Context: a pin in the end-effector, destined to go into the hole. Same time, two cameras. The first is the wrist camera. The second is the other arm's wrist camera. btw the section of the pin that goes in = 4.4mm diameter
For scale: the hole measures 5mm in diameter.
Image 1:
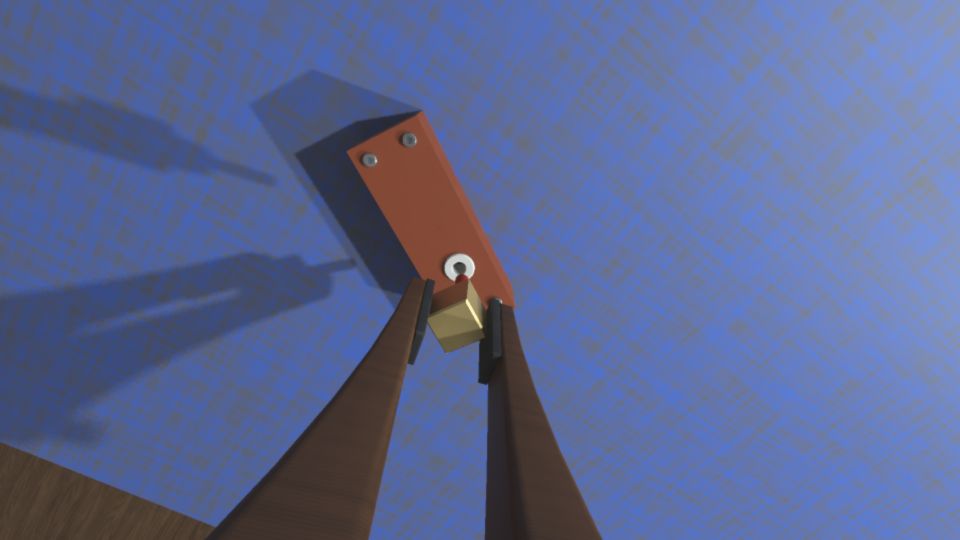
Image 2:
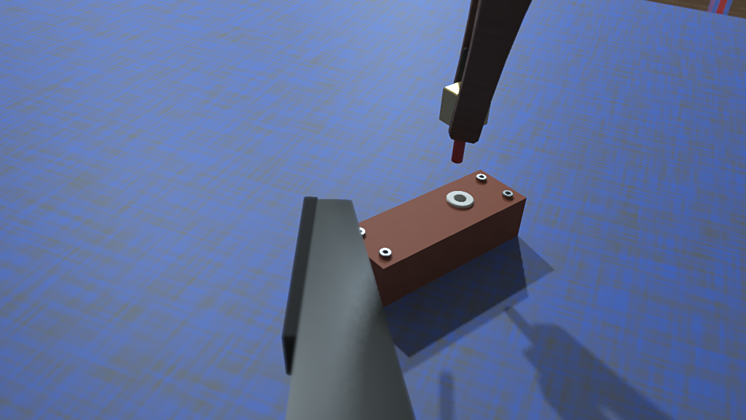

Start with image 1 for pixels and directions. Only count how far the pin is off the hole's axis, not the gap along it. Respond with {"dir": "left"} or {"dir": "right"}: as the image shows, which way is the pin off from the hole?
{"dir": "right"}

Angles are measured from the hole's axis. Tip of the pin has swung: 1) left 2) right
2

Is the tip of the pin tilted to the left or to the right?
The tip is tilted to the right.

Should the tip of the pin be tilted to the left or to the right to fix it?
The tip should be tilted to the left.

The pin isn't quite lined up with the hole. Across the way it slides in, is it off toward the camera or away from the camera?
toward

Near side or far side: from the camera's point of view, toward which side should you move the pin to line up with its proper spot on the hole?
Far side
